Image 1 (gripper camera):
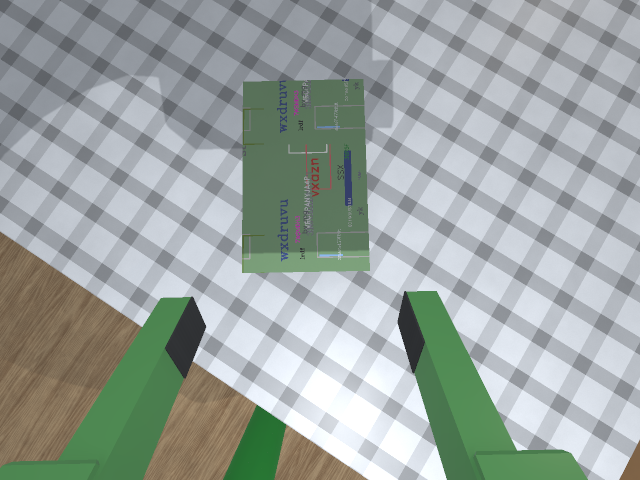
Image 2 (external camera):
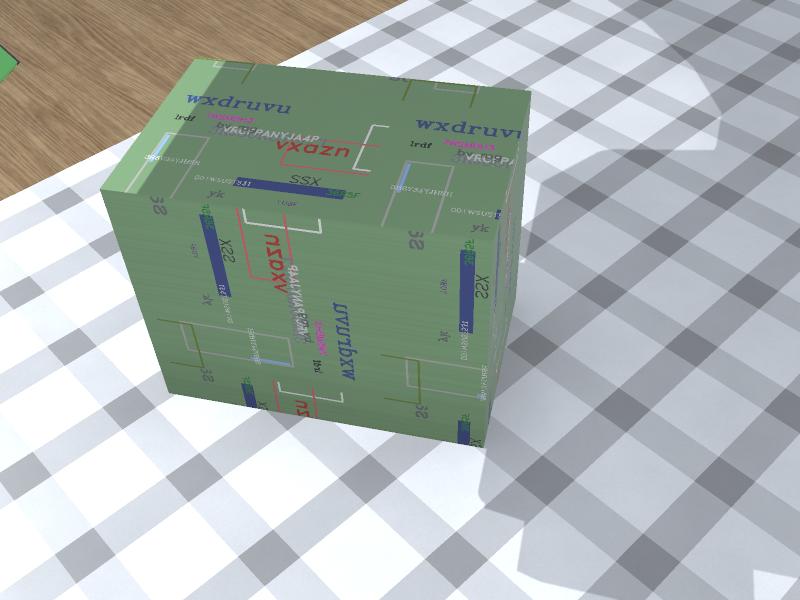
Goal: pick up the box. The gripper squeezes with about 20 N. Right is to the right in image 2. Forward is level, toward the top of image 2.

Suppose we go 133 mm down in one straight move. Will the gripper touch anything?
Yes.
